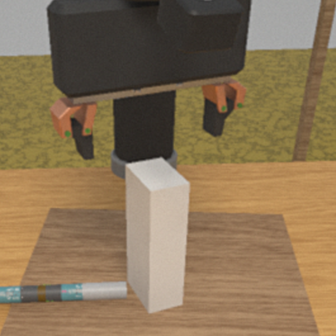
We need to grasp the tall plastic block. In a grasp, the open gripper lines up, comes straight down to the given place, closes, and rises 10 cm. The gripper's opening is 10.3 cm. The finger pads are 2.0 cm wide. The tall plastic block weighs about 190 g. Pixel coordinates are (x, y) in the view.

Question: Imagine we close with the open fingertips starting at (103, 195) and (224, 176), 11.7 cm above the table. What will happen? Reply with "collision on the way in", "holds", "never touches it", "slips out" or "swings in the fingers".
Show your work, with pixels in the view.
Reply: Way in: clear.
The fingers overlap it by 0.6 cm from their tips.
Width at the pads: 3.4 cm
Once gripped, the pads press on it head-on.
Weight: about 190 g
Center of mass: (155, 237), 1.3 cm horizontally from the middle of where it's gripped
The pads can hold that.
Answer: holds
